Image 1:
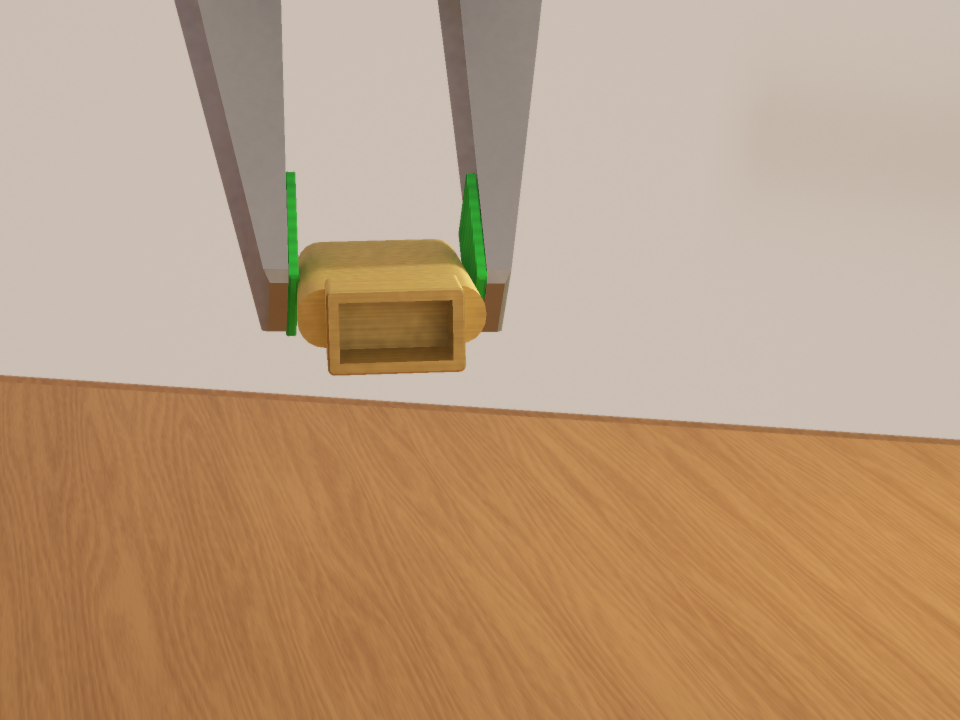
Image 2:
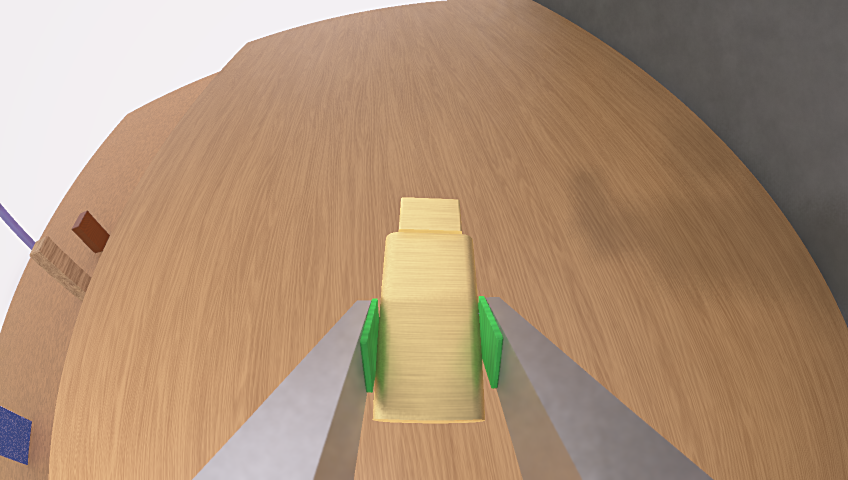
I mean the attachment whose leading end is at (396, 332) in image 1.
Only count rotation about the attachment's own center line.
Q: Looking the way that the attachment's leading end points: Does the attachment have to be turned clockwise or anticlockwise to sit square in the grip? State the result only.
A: anticlockwise
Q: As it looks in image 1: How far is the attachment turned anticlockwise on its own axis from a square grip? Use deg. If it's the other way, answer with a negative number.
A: 2.2
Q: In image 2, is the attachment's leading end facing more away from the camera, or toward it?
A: away
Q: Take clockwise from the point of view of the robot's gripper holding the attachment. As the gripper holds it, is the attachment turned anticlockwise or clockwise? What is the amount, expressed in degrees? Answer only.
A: clockwise, 2.2°
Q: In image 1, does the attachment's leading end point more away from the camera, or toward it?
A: toward
